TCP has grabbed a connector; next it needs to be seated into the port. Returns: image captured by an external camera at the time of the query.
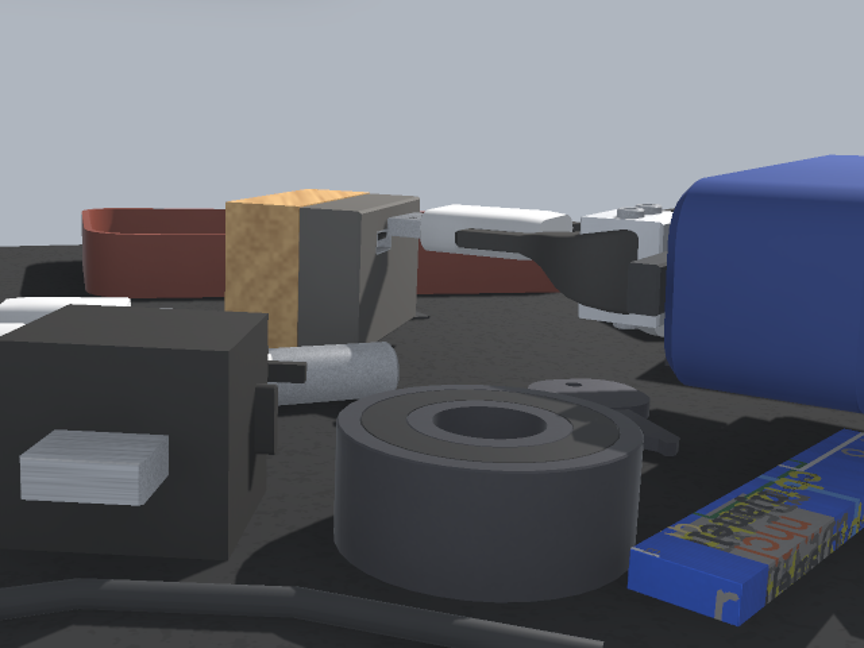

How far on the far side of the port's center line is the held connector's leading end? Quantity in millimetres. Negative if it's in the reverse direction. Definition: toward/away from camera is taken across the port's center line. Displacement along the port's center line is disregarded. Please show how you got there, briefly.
Tip at (401, 223), port at (384, 240)
Gap along the axis ≈ 2.3 mm
Pushed straight in, it lands at (392, 223)
Its miss has a component of 7.5 px away from the camera
Scale that way ≈ 1.08 px/mm
Offset = 7.5 / 1.08 = 6.9 mm
=> 6.9

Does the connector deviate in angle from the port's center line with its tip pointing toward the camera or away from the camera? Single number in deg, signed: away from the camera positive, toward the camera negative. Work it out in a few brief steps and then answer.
If it were straight, the connector would be seen about 75° from end-on
It's seen about 53° from end-on
Its back end leans 75 - 53 = 22° toward the camera, so its tip points away from the camera
=> 22

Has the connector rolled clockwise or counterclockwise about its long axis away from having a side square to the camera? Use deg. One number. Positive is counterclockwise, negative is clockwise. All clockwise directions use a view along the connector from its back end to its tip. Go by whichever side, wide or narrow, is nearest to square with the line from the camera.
10

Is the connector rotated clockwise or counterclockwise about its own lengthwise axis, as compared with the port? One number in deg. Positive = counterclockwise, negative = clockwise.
4

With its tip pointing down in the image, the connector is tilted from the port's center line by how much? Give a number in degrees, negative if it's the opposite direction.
-1

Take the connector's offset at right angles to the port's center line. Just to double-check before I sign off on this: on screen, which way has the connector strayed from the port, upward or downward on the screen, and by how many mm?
Upward, 4.6 mm

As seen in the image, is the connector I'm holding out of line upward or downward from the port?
upward
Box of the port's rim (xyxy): [376, 228, 391, 253]
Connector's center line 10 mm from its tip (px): (433, 226)
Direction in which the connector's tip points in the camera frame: [-0.81, -0.12, 0.57]
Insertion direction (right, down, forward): [-0.97, -0.08, 0.23]
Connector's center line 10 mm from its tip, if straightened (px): (439, 226)
